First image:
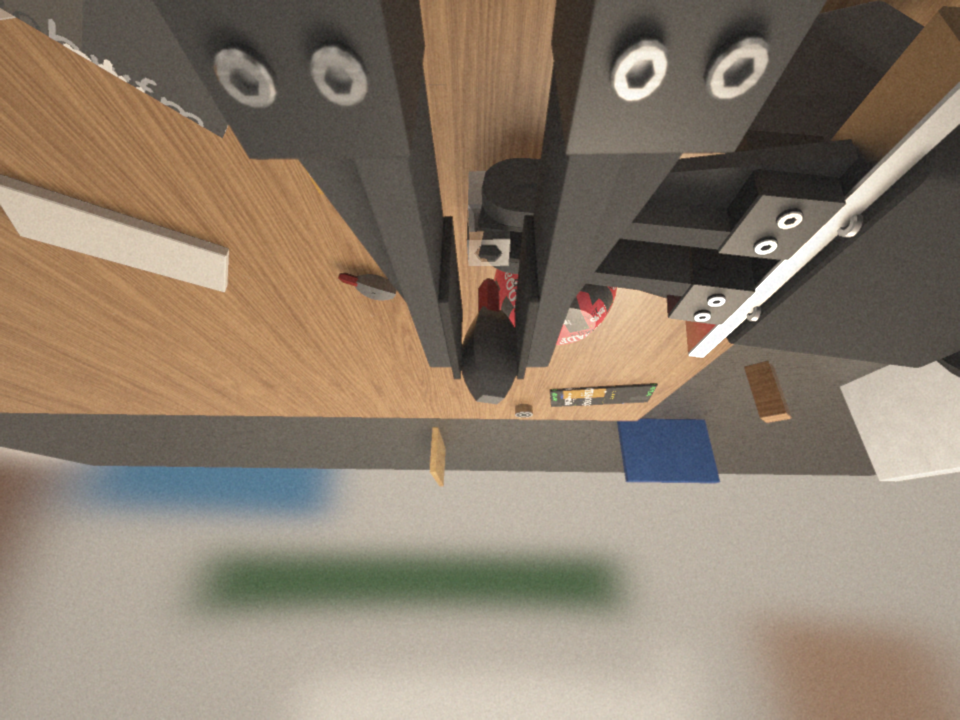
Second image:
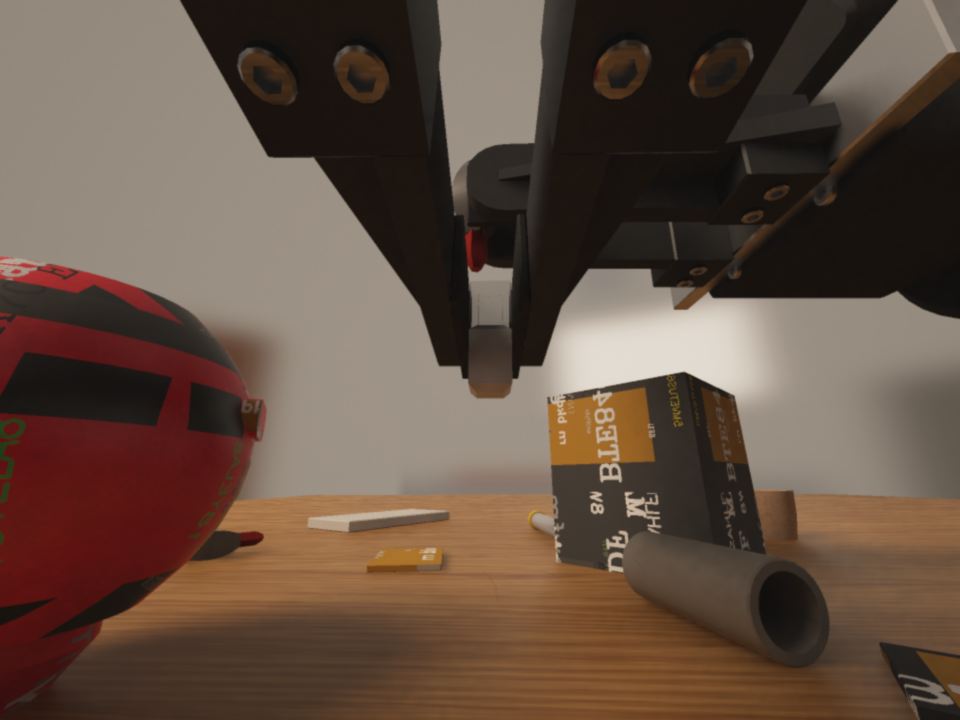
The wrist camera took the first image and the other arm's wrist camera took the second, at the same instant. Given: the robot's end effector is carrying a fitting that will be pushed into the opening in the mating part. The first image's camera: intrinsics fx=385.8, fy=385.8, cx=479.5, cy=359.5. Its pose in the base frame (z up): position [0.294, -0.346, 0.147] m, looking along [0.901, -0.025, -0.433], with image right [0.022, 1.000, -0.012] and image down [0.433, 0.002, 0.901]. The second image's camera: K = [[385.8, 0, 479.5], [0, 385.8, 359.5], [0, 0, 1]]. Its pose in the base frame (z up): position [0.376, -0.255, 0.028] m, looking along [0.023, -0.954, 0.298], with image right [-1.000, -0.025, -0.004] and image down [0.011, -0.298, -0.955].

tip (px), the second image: (475, 269)
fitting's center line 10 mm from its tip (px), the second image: (476, 237)
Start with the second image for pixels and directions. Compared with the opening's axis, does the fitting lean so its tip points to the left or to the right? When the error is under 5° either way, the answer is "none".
none
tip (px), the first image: (488, 281)
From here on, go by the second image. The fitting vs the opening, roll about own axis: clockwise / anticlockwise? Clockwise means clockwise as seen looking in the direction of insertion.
clockwise
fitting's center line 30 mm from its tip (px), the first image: (490, 382)
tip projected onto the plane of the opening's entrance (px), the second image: (475, 291)
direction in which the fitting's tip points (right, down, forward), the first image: [0.00, -0.89, 0.45]
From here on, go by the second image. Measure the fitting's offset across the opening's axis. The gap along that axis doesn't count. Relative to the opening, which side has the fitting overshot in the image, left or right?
Left
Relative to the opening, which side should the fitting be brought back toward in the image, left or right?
Right
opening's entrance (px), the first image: (488, 253)
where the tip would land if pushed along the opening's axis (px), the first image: (488, 263)
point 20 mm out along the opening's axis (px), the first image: (488, 315)
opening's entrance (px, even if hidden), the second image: (490, 291)
